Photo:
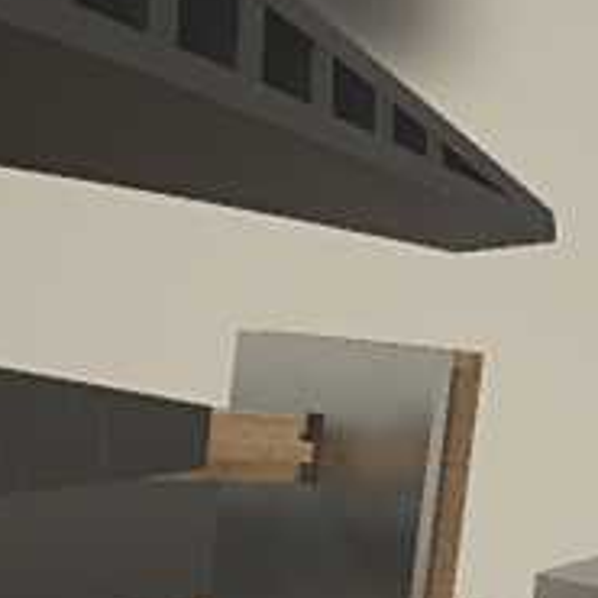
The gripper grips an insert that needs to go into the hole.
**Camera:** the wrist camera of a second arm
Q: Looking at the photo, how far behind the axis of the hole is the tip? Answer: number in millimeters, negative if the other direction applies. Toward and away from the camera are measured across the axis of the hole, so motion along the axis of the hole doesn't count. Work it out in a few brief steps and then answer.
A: Tip at (291, 448), hole at (311, 448)
Gap along the axis ≈ 5.3 mm
Pushed straight in, it lands at (309, 448)
Its miss has a component of 2.6 px away from the viewer
Scale that way ≈ 2.8 px/mm
Offset = 2.6 / 2.8 = 0.9 mm
Final answer: 0.9
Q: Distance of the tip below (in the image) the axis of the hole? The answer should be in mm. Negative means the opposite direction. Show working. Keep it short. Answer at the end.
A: Tip at (291, 448), hole at (311, 448)
Gap along the axis ≈ 5.3 mm
Pushed straight in, it lands at (309, 448)
Its miss has a component of 0.0 px toward the top of the picture
Scale that way ≈ 4.32 px/mm
Offset = 0.0 / 4.32 = 0.0 mm
Final answer: 0.0
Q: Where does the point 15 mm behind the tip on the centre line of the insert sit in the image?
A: (239, 446)
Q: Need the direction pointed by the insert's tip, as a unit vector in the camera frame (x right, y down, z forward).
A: [0.66, 0.02, 0.75]
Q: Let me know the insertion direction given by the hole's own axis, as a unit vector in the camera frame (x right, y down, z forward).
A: [0.66, 0.02, 0.75]
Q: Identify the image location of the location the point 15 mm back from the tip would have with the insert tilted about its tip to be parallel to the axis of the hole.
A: (239, 446)
